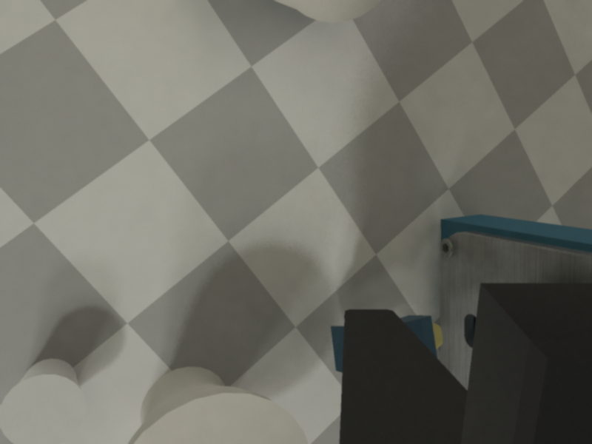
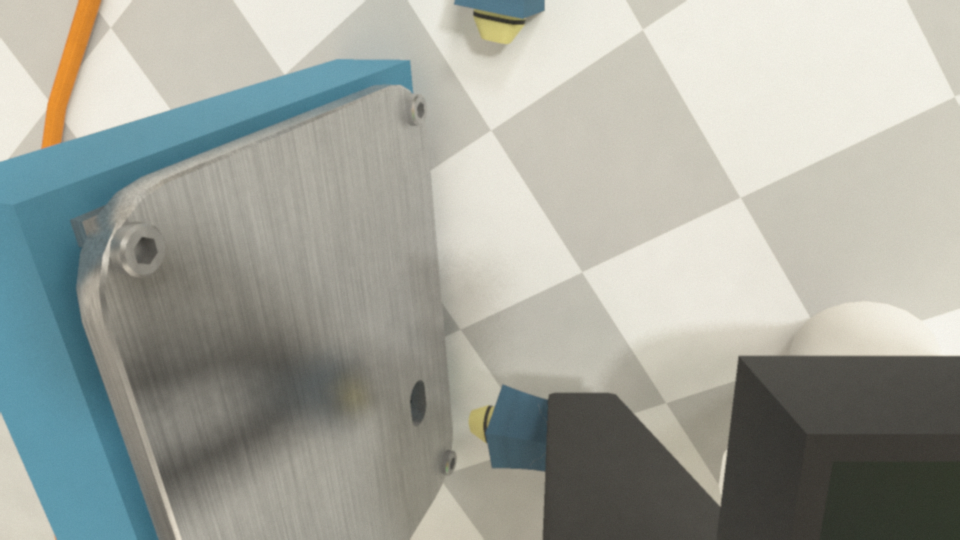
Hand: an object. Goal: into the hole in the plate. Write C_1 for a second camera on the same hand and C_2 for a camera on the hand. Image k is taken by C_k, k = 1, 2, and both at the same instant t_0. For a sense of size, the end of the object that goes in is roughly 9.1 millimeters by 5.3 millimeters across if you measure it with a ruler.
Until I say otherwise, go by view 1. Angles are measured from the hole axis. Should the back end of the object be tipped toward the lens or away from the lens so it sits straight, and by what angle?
Toward the lens, 3°
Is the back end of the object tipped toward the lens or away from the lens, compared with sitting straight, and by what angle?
Away from the lens, 3°
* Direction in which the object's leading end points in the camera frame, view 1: [0.95, -0.06, 0.31]
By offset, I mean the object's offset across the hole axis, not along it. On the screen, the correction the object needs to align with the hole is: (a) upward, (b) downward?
(b) downward
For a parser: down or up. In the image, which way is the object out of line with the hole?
up
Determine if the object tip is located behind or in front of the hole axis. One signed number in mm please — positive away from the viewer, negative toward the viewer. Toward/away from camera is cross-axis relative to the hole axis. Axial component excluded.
-1
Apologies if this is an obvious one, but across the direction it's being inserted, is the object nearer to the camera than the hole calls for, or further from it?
nearer
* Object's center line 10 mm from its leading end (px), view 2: [519, 430]
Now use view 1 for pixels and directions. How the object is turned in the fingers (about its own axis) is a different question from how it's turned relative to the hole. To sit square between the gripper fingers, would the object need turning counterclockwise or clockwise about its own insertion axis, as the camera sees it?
Clockwise
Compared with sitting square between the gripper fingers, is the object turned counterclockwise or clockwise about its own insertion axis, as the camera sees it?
Counterclockwise
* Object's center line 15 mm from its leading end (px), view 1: [391, 342]
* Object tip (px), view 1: [439, 334]
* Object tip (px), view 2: [471, 421]
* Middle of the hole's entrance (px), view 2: [418, 403]
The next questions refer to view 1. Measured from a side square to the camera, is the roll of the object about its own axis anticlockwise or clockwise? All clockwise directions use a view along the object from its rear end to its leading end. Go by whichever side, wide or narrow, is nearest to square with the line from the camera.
Clockwise
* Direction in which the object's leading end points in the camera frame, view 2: [-0.95, -0.12, 0.29]
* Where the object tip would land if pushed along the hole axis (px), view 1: [472, 327]
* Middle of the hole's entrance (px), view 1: [471, 331]
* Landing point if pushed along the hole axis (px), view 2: [418, 409]
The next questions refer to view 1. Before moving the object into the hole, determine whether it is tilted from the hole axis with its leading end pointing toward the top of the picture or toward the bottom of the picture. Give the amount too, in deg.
3° down
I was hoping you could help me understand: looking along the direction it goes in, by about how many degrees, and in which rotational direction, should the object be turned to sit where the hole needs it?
17° clockwise
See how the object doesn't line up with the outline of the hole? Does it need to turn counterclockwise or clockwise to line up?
clockwise
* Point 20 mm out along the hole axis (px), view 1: [414, 344]
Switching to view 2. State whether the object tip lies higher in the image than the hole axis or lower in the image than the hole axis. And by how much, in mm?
1 mm lower
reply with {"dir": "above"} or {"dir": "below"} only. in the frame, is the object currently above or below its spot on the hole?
{"dir": "below"}
